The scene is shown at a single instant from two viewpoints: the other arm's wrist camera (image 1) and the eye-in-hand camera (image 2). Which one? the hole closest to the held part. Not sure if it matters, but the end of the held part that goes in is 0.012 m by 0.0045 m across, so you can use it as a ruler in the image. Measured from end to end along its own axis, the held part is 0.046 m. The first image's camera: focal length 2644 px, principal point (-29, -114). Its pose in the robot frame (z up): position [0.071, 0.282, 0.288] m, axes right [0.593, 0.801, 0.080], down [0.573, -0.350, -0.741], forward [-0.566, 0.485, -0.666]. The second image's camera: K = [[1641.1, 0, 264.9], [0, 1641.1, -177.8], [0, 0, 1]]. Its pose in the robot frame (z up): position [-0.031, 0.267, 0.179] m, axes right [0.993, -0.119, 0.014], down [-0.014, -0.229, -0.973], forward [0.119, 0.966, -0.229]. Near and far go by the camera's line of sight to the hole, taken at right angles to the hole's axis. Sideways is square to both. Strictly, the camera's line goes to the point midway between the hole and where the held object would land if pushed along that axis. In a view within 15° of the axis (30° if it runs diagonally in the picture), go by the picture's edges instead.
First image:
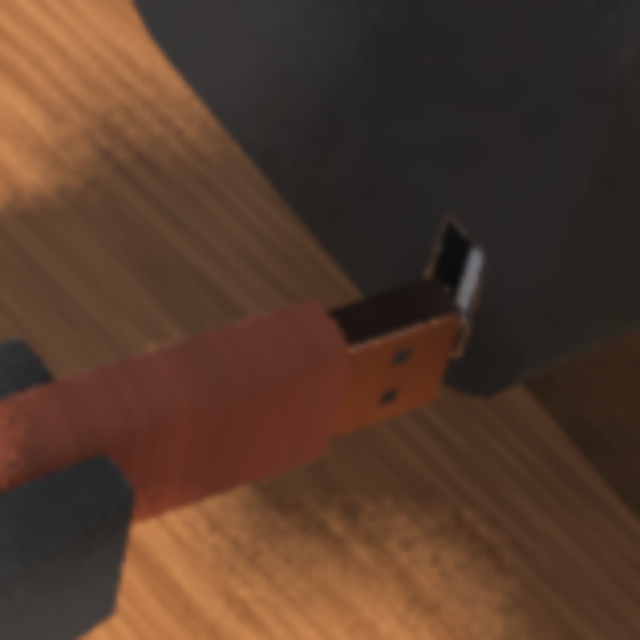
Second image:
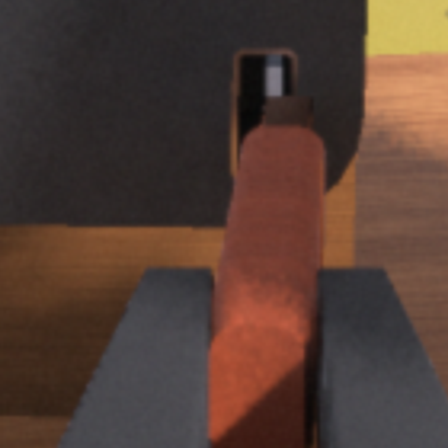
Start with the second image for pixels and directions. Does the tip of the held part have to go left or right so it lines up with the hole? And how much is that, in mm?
2.3 mm left
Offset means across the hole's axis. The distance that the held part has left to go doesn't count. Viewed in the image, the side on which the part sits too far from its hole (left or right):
Right
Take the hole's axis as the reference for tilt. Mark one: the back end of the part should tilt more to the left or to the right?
right
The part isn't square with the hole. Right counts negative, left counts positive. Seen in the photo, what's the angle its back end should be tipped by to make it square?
-4°
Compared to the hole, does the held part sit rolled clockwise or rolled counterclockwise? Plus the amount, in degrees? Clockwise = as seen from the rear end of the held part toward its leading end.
1° counterclockwise
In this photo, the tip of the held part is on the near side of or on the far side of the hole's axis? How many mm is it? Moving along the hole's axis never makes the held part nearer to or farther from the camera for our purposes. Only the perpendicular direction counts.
2.7 mm to the far side
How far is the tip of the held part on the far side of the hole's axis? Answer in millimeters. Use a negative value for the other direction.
2.7
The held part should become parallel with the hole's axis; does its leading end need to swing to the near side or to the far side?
near side
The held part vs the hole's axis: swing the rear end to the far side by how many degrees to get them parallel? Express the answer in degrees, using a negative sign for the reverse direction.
2
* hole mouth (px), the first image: (452, 286)
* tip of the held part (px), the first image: (436, 338)
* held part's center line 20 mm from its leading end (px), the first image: (236, 406)
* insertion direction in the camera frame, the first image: [0.87, -0.28, 0.41]
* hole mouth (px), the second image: (264, 116)
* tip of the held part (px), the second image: (289, 154)
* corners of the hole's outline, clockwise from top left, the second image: (238, 53), (293, 54), (290, 177), (236, 177)
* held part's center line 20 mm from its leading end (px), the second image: (278, 248)
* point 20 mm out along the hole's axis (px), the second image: (264, 211)
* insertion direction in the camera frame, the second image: [0.00, -0.23, 0.97]
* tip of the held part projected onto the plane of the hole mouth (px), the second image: (289, 142)
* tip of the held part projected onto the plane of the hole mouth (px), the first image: (463, 326)
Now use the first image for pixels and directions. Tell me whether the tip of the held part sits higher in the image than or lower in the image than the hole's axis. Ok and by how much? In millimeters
3.4 mm lower
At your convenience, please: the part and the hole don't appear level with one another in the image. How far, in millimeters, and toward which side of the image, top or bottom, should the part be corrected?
Toward the top, 3.4 mm
